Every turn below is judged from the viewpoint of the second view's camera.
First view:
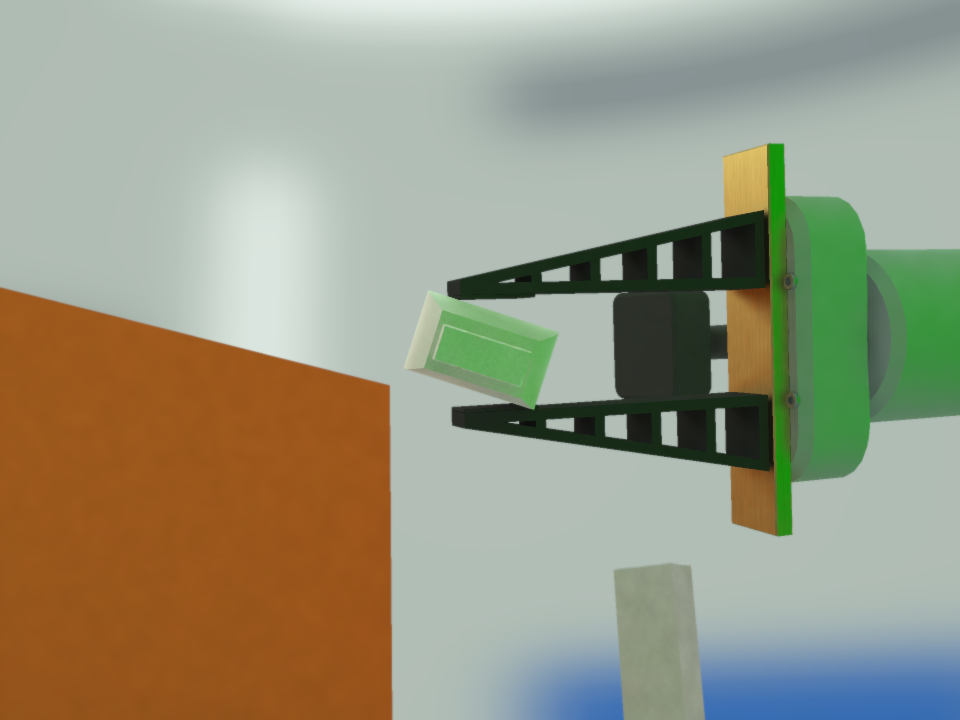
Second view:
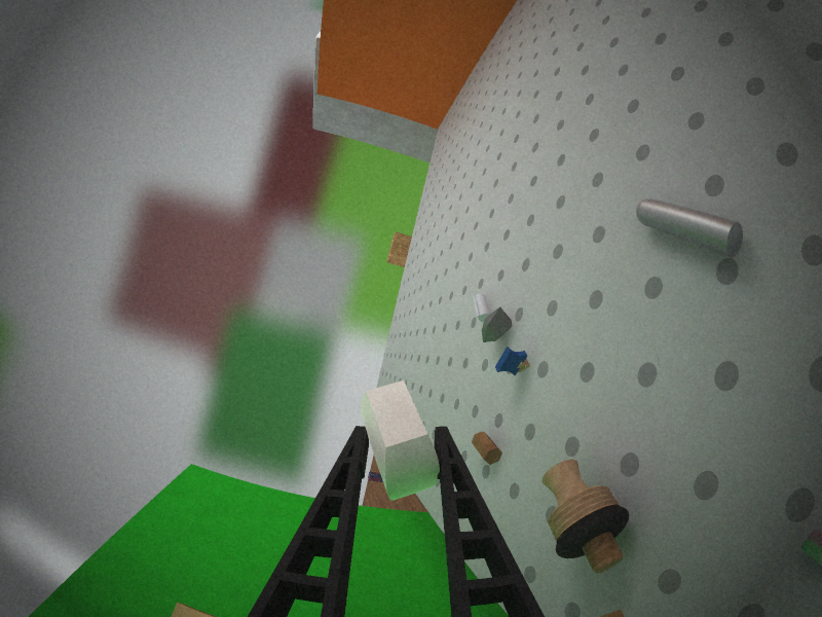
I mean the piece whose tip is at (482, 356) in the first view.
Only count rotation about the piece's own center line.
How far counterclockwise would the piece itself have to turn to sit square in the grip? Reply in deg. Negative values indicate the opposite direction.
-20
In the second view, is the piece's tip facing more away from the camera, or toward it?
Away
